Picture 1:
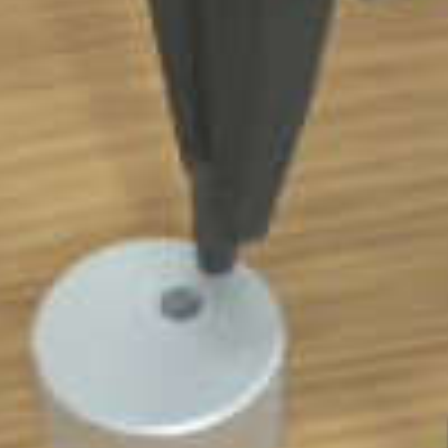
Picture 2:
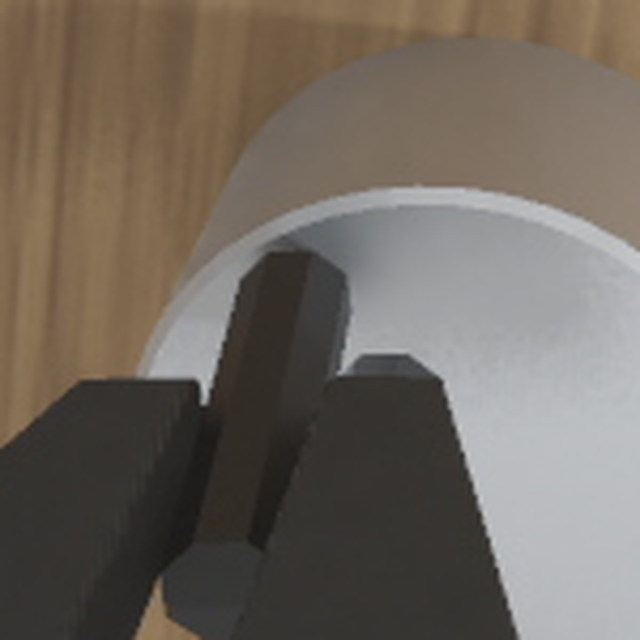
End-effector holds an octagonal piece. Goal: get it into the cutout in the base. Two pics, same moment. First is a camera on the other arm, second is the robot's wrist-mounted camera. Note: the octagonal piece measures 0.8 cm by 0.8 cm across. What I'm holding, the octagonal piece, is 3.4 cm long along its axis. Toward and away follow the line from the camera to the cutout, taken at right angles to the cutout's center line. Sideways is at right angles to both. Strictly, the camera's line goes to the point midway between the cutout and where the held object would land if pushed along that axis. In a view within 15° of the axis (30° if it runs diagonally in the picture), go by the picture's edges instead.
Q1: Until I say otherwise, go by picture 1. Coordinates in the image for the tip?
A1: x=216, y=260
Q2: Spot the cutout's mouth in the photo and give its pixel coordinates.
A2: x=180, y=304
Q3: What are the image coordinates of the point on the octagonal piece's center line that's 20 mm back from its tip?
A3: x=213, y=198
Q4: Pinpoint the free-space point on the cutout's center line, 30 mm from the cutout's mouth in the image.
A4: x=174, y=200
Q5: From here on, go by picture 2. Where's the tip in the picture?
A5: x=296, y=295
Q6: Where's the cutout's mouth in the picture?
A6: x=389, y=400
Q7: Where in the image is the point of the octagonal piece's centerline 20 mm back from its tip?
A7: x=259, y=454
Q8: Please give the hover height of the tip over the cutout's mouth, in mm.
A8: 2.0
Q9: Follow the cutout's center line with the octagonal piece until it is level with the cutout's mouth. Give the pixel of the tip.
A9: x=301, y=282
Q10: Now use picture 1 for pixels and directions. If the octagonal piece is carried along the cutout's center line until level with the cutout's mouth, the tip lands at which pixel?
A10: x=216, y=267
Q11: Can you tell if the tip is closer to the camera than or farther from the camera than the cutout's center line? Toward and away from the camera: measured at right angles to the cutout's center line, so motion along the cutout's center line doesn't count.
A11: farther
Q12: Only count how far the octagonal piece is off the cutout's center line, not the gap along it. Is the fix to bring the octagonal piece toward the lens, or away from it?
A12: Toward the lens, 9.6 mm.
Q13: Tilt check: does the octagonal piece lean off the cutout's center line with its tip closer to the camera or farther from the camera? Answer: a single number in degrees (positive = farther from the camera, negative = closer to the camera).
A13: 5
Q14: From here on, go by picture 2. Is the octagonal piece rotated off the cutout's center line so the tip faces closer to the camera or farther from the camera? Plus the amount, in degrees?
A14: 1 deg closer
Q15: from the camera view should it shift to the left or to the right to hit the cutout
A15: to the right
